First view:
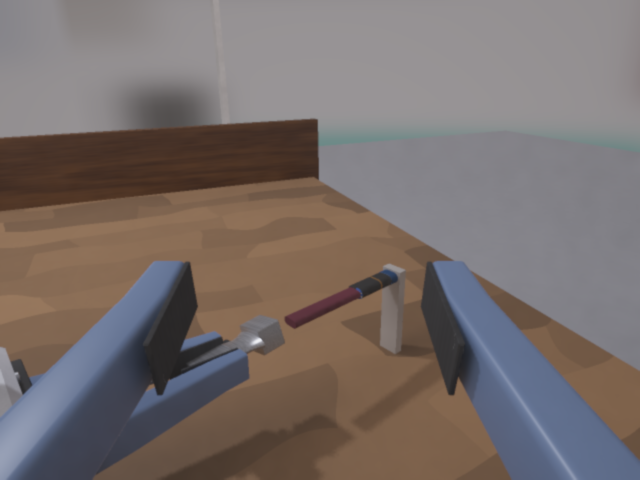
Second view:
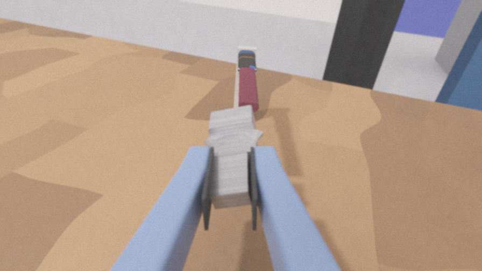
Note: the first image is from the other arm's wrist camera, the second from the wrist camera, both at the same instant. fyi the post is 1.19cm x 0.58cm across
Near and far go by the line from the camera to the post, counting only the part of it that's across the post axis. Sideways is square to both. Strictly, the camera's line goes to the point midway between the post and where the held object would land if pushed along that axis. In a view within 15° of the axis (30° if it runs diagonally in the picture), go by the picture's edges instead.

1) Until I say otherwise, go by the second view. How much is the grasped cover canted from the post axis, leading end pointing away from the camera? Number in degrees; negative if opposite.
-5

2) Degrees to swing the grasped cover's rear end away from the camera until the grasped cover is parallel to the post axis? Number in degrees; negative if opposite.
-5

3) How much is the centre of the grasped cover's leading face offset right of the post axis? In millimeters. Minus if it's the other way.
-8.1

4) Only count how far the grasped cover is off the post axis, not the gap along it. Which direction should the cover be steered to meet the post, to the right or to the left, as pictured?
It should be steered to the right.

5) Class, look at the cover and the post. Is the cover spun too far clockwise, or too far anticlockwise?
anticlockwise

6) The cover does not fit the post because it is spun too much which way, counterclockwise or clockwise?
counterclockwise

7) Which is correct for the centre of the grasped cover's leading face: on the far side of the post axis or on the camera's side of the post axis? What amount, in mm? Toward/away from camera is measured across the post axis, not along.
Far side, 4.0 mm

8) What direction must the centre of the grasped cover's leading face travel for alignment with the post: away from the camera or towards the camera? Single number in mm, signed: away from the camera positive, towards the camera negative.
-4.0

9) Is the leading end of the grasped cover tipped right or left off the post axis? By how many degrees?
0 degrees

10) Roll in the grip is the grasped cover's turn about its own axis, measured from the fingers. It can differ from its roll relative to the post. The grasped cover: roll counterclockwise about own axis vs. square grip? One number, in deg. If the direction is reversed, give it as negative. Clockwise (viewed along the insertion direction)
12
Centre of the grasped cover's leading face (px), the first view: (272, 328)
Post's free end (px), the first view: (290, 322)
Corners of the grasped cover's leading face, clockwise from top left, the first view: (259, 314), (278, 319), (285, 343), (266, 337)
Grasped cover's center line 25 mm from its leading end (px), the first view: (238, 347)
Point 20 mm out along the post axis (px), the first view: (263, 334)
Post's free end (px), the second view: (248, 107)
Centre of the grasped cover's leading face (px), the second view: (234, 120)
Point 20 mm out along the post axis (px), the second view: (249, 125)
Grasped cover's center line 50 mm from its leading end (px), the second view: (231, 191)
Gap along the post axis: 8.3 mm
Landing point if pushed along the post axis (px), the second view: (234, 113)
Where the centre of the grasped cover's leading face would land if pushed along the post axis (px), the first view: (282, 323)

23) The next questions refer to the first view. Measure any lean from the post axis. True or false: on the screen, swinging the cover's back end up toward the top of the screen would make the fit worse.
False

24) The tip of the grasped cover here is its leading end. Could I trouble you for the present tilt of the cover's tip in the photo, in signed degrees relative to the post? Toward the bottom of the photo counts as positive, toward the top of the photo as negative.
-4°
